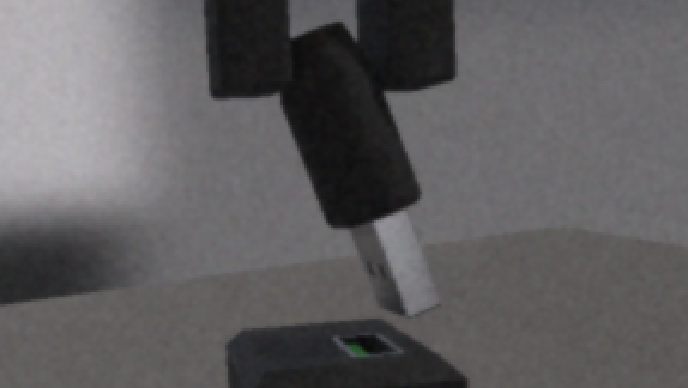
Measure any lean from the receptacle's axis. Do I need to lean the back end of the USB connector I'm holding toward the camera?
No.

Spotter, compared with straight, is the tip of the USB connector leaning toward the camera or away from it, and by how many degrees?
Away from the camera, 3°

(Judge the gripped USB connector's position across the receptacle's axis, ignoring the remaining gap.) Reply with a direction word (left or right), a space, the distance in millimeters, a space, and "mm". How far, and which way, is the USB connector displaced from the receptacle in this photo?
right 5.4 mm

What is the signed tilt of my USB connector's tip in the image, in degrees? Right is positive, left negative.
18°

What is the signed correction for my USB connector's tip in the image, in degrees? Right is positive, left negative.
-18°

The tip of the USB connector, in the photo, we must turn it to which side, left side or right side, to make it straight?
left
